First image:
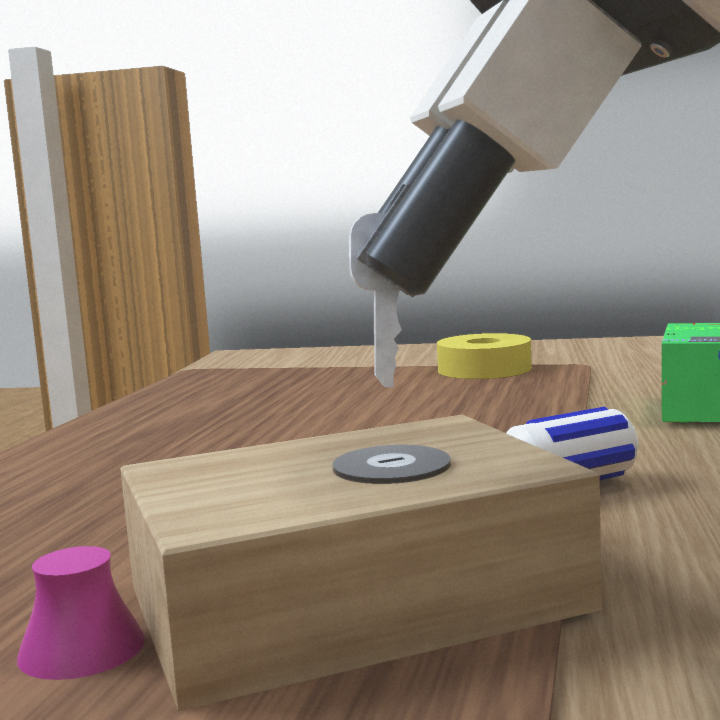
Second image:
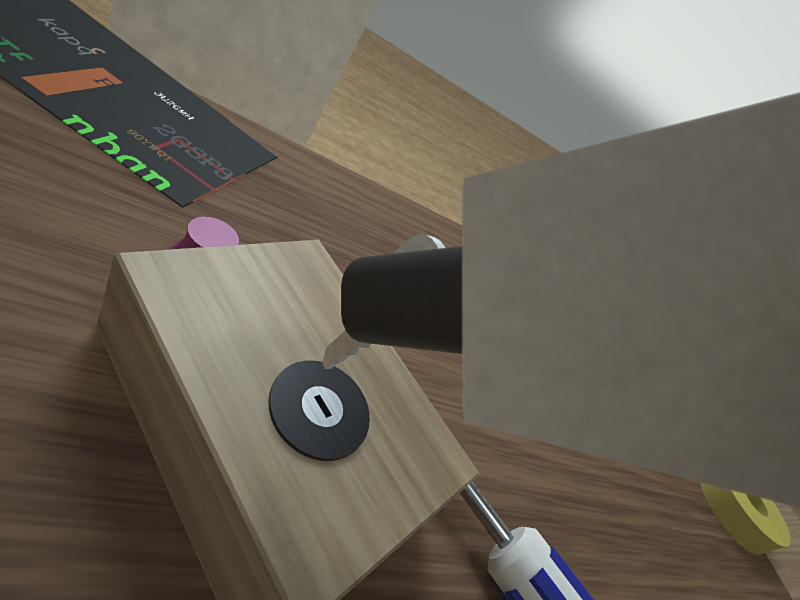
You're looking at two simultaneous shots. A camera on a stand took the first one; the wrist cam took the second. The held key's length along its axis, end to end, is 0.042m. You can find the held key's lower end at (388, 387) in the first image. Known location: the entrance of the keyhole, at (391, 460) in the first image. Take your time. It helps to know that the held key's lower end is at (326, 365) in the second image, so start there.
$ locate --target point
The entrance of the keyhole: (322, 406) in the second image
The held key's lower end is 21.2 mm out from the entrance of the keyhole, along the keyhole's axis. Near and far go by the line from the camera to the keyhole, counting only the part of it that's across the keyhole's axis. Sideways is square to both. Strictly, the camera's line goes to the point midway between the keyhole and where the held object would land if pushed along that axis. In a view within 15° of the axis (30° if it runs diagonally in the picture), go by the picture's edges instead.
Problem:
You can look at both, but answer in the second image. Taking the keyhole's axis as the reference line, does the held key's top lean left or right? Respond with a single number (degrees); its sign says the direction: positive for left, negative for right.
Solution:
-7

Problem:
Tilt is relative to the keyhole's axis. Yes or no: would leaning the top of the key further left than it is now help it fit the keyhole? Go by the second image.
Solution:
yes

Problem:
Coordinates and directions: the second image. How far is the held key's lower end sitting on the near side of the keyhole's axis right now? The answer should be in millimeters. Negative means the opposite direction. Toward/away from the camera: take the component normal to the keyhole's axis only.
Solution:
7.0

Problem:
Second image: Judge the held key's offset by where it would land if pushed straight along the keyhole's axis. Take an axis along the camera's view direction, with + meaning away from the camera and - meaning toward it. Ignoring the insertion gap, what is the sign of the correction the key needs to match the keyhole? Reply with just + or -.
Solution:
+

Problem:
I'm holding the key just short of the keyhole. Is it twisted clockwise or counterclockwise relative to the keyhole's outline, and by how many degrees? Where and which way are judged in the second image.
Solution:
Clockwise, 11 degrees.

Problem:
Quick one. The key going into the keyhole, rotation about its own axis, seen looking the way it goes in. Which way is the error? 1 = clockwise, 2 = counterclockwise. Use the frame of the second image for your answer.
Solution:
1
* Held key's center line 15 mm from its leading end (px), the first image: (388, 326)
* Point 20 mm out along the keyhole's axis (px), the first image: (387, 384)
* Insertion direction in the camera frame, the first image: [0.06, 0.98, 0.17]
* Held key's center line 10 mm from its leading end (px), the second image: (350, 344)
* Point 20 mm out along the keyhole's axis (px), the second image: (356, 368)
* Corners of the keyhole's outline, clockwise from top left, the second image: (313, 396), (319, 394), (332, 415), (326, 418)
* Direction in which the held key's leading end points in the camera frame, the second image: [-0.65, 0.56, 0.52]
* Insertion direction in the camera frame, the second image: [-0.53, 0.62, 0.58]
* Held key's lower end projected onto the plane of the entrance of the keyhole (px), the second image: (292, 407)
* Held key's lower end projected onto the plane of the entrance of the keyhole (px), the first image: (393, 470)

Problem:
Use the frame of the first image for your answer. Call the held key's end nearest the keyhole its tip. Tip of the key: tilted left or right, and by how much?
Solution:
Left by 3°

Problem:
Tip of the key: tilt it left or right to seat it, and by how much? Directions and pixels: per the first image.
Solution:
Right by 3°

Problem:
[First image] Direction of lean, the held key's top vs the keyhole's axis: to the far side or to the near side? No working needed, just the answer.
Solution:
Far side
